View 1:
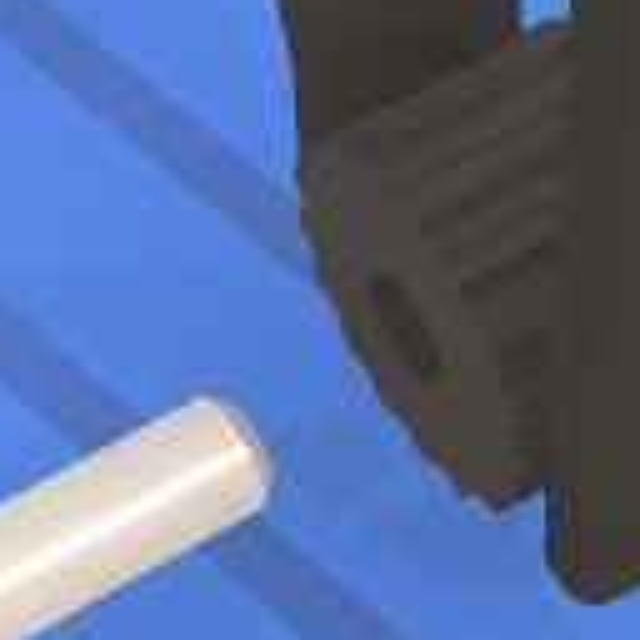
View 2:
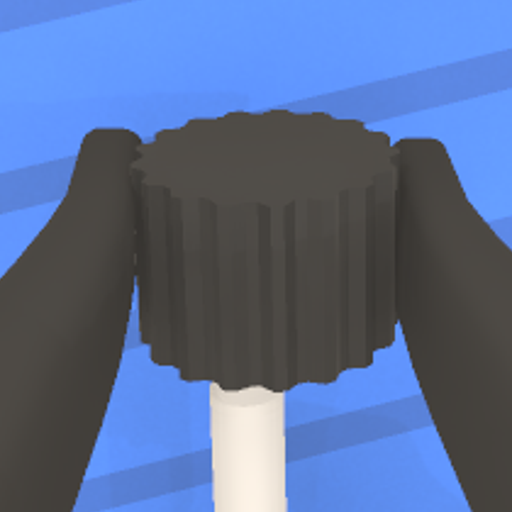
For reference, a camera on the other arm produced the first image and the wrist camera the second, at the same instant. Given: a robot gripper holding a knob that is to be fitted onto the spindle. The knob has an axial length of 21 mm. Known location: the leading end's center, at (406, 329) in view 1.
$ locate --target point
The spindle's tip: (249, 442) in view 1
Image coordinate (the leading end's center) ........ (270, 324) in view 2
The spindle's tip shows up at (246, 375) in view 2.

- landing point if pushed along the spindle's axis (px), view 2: (272, 412)
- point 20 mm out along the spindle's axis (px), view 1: (484, 314)

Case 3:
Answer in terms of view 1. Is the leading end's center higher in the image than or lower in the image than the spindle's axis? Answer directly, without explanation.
higher

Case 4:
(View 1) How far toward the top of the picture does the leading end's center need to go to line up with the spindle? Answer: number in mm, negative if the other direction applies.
-1.7
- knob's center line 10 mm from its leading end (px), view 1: (526, 264)
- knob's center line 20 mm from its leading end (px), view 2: (266, 159)

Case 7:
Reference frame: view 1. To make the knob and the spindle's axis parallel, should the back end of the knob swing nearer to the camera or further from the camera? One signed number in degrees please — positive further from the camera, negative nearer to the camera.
0.0
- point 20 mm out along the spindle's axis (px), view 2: (242, 224)
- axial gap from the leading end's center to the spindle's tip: 11.4 mm

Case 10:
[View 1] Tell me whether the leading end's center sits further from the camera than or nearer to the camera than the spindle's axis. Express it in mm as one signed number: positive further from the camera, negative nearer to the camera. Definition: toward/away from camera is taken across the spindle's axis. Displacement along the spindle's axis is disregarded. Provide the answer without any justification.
-8.9

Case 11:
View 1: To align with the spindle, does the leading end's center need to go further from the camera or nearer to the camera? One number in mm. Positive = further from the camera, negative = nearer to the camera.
8.9
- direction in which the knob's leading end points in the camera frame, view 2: [-0.01, 0.96, 0.29]
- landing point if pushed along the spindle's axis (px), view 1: (265, 405)
